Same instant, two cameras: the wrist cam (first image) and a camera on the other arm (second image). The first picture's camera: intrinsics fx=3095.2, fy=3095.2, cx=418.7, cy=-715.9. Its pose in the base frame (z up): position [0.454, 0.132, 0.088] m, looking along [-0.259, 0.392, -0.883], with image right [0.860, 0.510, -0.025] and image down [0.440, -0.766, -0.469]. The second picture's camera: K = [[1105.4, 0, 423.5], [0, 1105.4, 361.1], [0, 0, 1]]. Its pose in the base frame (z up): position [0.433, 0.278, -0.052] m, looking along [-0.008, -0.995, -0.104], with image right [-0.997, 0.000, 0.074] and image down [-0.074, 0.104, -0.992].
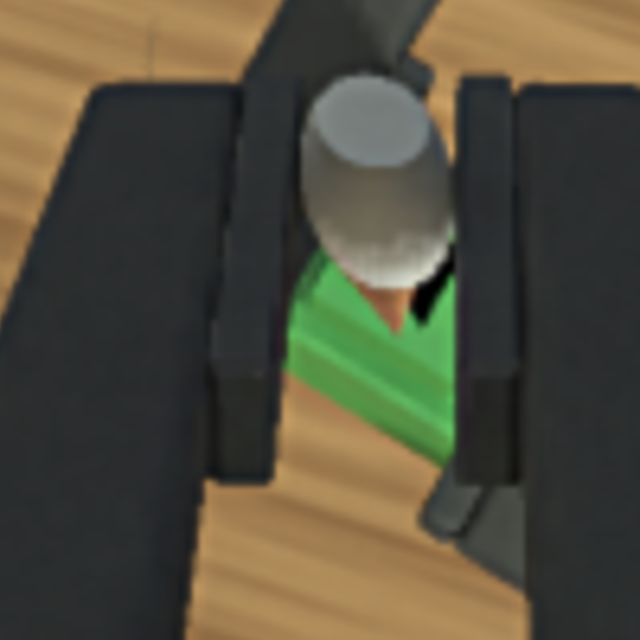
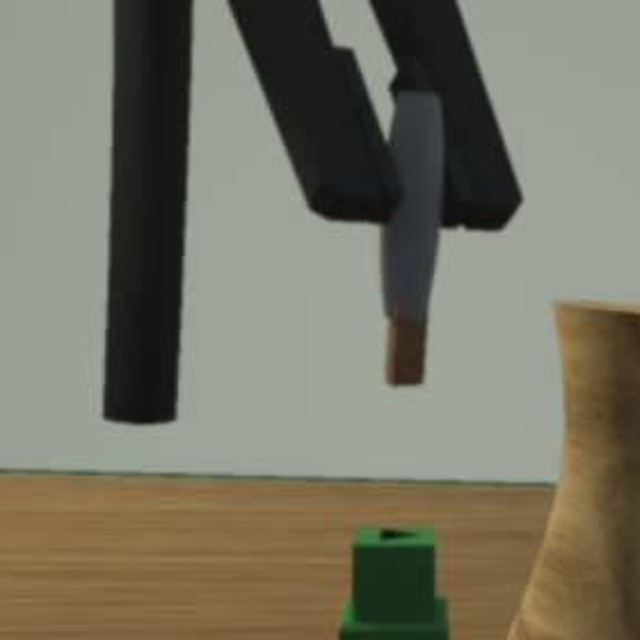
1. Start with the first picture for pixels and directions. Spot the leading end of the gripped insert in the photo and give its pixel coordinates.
(387, 281)
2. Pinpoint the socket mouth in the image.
(422, 270)
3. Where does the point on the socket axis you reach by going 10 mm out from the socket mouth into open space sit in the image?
(430, 240)
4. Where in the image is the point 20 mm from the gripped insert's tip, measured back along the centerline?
(378, 189)
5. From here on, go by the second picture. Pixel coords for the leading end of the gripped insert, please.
(399, 384)
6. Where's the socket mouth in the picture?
(394, 534)
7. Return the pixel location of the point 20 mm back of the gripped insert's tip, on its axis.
(411, 206)
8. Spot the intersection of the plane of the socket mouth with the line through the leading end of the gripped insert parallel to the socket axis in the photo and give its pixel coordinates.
(400, 526)
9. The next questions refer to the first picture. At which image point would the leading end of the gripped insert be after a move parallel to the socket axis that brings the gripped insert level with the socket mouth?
(378, 326)
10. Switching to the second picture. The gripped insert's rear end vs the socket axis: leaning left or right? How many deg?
4° right
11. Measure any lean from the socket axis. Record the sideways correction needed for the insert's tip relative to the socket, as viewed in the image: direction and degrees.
Right, 4°
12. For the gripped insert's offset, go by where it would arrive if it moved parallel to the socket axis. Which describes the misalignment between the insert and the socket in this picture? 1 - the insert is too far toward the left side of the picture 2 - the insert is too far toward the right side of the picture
2
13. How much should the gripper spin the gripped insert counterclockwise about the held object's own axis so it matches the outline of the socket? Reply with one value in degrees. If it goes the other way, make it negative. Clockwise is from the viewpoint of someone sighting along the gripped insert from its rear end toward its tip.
-12
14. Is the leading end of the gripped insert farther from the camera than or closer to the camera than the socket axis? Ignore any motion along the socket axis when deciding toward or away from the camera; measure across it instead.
Farther
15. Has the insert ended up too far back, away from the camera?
Yes
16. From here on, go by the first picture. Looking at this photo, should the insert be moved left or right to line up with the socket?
It should be moved right.
